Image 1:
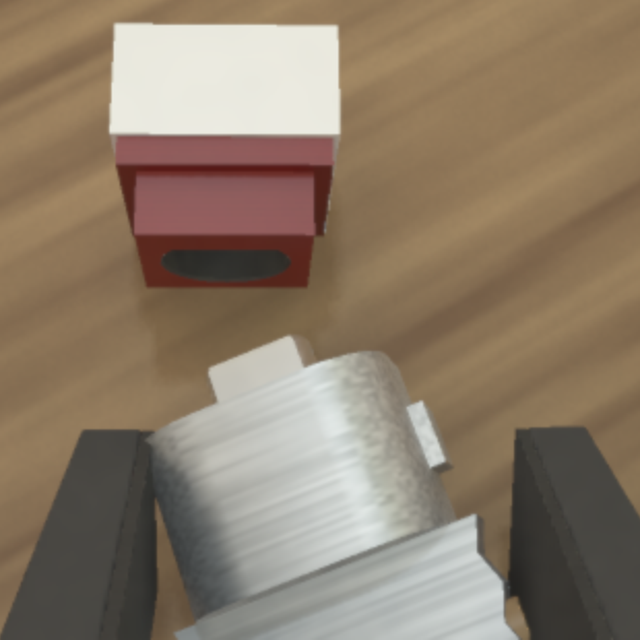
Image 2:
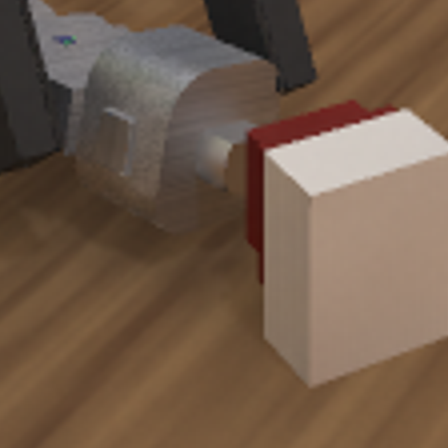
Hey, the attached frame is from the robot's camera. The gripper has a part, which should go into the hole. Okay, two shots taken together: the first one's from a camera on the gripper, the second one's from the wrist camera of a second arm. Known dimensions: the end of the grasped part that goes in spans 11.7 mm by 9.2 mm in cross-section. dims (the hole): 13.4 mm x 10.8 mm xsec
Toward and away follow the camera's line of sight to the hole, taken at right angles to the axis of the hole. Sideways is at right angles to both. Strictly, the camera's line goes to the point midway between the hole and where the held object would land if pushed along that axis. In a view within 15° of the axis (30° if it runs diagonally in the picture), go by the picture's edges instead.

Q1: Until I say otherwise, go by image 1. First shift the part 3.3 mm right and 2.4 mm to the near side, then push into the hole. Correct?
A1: No. That move goes the wrong way. Tilt the part's back end 19 degrees left, pivoting on its leading end. Turn it 14 degrees clockwise, as seen from its back end. Move the part 3.3 mm left and 2.4 mm to the near side. Then guide it straight in.
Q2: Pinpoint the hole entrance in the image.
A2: x=225, y=262
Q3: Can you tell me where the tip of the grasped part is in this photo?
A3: x=256, y=356
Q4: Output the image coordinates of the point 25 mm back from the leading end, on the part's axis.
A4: x=337, y=587
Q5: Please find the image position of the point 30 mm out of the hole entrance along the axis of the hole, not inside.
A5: x=222, y=551
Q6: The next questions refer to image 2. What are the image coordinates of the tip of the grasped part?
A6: x=249, y=159
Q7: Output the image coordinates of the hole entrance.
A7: x=300, y=169
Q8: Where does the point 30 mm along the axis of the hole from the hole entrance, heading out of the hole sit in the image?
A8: x=206, y=82
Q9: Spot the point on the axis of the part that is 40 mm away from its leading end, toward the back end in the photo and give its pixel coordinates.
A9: x=70, y=75
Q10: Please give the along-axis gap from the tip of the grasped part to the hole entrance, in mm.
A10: 9.6 mm
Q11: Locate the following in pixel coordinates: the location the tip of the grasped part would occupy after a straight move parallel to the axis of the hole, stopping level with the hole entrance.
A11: x=281, y=190
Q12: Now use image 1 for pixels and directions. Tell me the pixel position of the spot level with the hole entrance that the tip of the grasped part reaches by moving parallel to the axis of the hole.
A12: x=256, y=269
